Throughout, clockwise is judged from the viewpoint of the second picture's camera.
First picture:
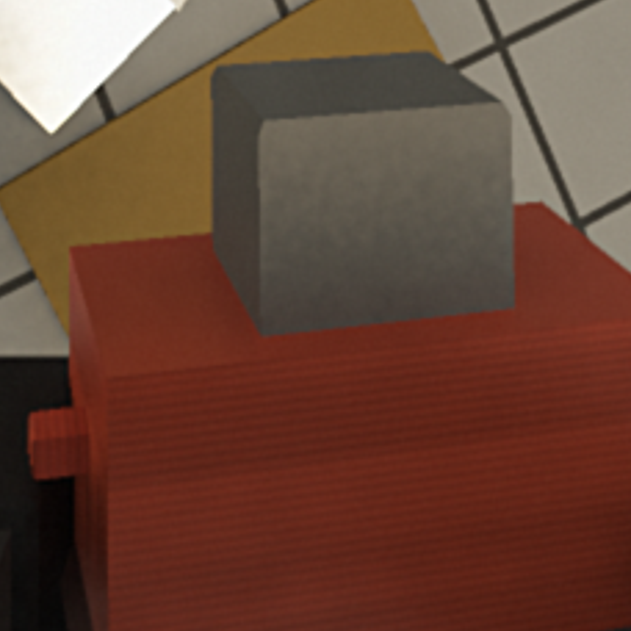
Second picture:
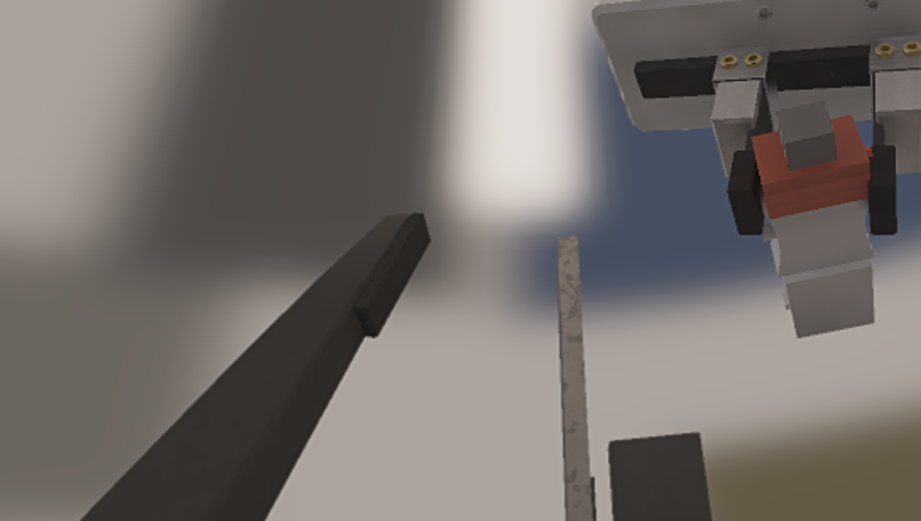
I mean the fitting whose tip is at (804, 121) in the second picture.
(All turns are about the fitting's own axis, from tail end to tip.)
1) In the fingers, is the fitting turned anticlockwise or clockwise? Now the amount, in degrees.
anticlockwise, 15°
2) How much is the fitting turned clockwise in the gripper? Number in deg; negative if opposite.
-15
